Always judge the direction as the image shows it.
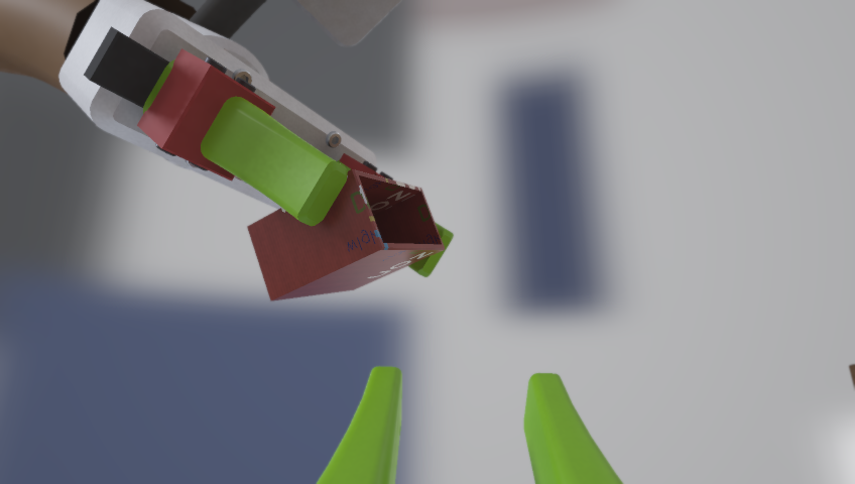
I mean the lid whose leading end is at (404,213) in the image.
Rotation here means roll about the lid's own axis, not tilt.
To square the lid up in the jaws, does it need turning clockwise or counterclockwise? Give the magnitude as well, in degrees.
Clockwise, 19°
